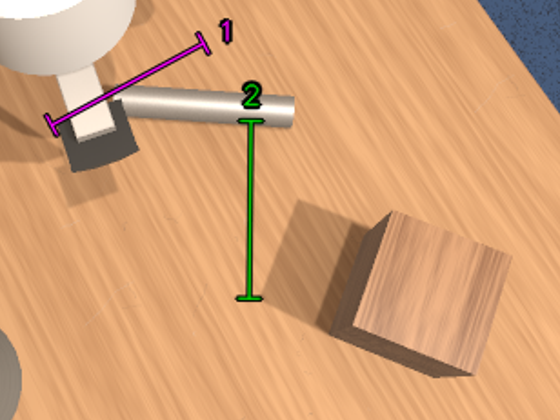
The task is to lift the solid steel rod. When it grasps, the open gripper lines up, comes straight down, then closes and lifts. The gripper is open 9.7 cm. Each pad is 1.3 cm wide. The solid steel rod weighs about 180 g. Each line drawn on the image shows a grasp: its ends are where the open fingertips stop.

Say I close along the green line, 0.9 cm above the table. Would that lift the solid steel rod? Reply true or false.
false
